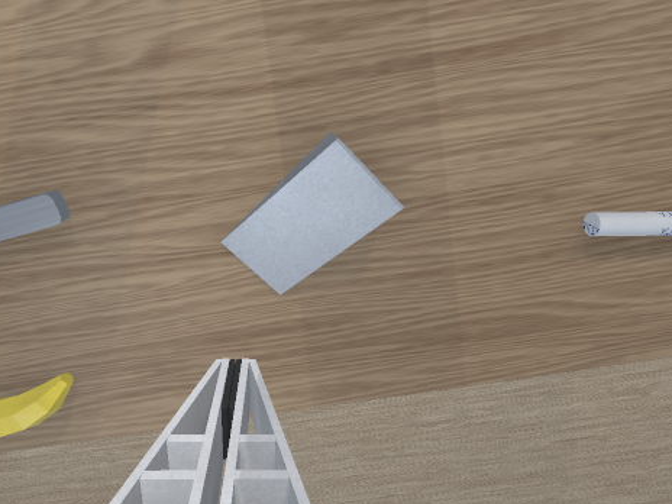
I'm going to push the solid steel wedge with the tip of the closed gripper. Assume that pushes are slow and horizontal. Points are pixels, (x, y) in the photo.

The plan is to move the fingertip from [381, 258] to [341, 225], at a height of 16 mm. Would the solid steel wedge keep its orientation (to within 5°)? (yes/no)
yes
